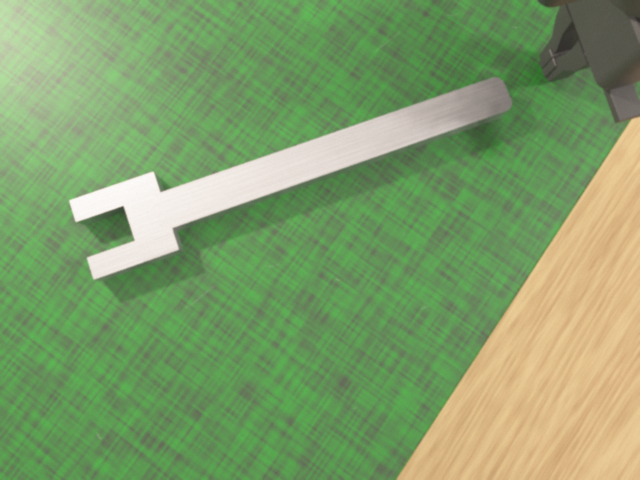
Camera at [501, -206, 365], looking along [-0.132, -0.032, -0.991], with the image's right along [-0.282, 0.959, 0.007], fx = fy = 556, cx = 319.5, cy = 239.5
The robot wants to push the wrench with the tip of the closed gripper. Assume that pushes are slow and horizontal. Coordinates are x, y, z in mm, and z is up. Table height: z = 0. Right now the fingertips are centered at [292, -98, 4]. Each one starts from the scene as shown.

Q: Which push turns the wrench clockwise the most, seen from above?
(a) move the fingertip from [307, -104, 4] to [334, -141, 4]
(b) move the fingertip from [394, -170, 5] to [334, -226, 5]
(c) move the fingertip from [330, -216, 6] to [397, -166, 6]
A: (c)

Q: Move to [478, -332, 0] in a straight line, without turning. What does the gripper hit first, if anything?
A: The wrench

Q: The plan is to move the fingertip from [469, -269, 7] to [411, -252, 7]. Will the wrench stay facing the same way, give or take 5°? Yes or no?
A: Yes

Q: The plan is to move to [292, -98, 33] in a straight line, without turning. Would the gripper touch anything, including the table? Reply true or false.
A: false
